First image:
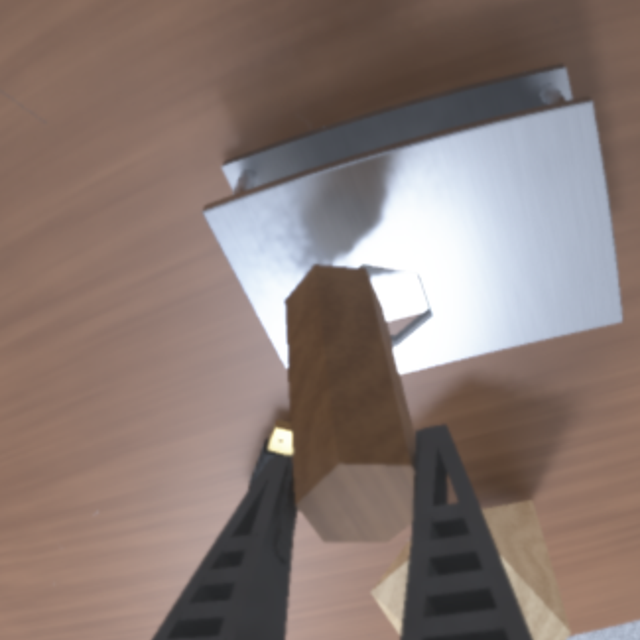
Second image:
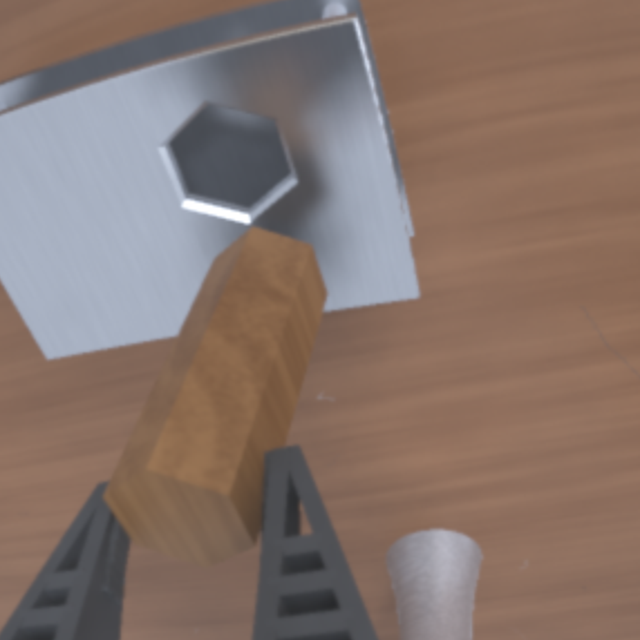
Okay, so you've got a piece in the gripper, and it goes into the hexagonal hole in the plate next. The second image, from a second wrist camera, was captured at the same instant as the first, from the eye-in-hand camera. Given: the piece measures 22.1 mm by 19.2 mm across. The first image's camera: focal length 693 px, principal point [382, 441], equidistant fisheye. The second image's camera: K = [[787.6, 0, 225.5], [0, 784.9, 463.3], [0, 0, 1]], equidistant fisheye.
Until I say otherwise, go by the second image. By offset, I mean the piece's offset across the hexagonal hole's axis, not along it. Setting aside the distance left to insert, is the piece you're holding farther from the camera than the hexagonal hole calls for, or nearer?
Farther

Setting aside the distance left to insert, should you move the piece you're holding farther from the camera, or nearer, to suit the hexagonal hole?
Nearer

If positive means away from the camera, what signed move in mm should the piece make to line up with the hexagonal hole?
-12.0 mm

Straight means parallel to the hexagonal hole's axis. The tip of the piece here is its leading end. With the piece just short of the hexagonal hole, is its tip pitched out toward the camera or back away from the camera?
Out toward the camera

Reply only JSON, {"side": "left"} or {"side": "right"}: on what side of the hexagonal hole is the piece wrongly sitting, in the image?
{"side": "right"}

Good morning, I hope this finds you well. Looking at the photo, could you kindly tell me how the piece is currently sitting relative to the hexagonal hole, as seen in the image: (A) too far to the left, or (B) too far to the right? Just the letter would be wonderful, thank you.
B

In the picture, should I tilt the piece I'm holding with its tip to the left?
Yes
